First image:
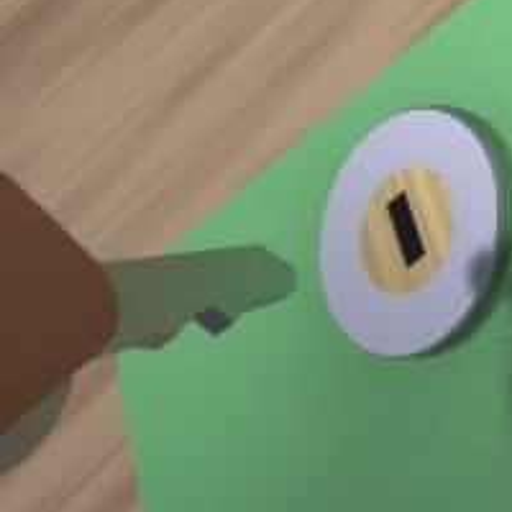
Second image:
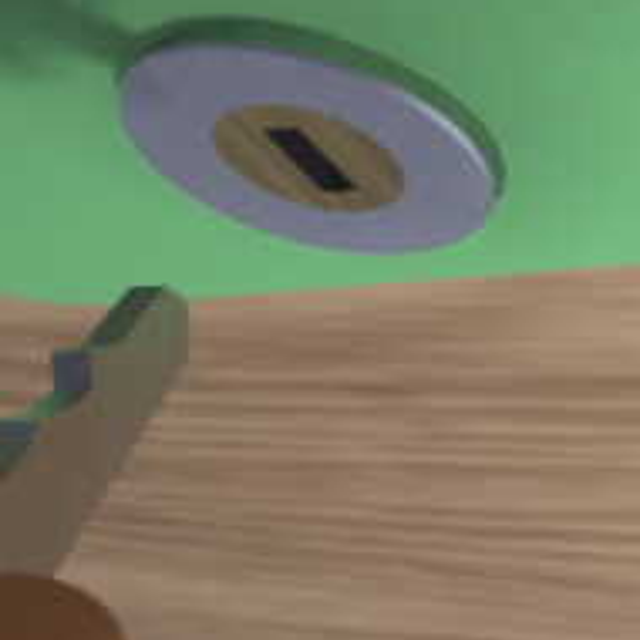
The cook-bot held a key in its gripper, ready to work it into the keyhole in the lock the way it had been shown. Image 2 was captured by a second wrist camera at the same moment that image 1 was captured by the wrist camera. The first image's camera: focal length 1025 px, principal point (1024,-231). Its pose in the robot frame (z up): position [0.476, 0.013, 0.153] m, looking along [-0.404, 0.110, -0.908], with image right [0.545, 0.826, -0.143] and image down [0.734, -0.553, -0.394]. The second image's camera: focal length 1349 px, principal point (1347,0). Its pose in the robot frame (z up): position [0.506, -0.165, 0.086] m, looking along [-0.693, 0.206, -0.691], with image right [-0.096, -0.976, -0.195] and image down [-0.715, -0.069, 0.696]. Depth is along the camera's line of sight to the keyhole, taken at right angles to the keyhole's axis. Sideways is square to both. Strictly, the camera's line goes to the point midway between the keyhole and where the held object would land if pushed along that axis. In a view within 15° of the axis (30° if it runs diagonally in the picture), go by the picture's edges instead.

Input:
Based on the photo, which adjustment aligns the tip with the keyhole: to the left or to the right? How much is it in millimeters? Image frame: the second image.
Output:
Right, 3.1 mm
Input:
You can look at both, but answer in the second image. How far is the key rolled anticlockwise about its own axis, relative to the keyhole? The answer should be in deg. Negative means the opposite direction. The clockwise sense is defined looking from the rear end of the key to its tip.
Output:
-3
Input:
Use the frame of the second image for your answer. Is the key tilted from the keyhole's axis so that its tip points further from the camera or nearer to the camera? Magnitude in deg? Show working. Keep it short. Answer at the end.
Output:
If it were straight, the key would be seen about 64° from end-on
It's seen about 66° from end-on
Its rear end leans 66 - 64 = 2° further from the camera, so its tip points nearer to the camera
Answer: Nearer, 2°
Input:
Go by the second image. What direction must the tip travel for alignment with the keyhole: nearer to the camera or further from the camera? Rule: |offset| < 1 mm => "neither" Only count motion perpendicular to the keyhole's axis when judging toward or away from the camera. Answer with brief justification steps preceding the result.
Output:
The second image: tip at (159,294), keyhole at (311,160)
The first image: tip at (286,283), keyhole at (406,228)
Let g be the gap along the axis, d the offset away from the second image's camera, and s the offset to the right in the second image
s ≈ -3.1 mm
In the second image it looks 12.0 mm out along the axis: 0.86 g + 0.52 d + 0.01 s = 12.0
In the first image it looks 3.3 mm across the axis (down is positive): -0.91 d - 0.42 s = 3.3
Solving: g = 15.3 mm, d = -2.2 mm
Answer: Further
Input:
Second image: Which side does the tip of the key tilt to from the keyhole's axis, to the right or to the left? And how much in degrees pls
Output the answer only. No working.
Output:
Left, 2°
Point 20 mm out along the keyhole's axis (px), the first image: (227,258)
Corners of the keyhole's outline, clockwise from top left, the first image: (386,204), (404,189), (426,253), (407,269)
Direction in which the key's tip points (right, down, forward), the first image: [0.35, 0.29, 0.89]
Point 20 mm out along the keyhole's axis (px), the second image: (161,380)
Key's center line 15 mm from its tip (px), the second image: (22,501)
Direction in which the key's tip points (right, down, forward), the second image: [-0.03, -0.72, 0.69]
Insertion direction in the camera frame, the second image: [-0.02, -0.69, 0.72]
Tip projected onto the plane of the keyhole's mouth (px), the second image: (277,130)
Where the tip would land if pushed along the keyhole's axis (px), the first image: (418,257)
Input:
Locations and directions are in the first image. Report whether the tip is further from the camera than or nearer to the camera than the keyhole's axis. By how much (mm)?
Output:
Nearer, 1.9 mm
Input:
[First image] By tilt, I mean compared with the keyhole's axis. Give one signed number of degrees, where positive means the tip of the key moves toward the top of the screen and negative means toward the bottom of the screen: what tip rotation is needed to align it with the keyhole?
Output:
2
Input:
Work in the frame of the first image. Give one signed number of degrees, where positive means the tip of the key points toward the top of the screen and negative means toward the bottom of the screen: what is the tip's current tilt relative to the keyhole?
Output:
-2
